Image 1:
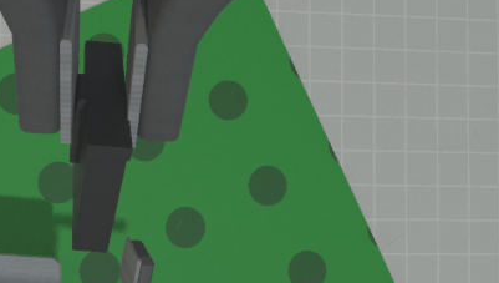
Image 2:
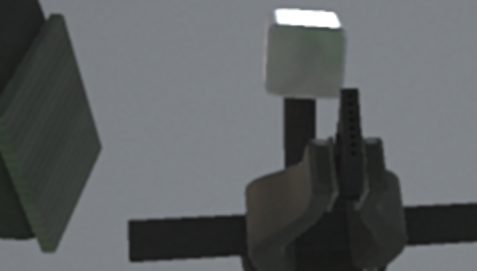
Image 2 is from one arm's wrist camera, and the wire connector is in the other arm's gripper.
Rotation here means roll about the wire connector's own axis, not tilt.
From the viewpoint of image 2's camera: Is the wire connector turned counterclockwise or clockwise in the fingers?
clockwise
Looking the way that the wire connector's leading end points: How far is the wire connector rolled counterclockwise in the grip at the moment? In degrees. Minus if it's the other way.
4
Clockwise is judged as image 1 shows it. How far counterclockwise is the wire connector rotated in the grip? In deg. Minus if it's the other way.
4
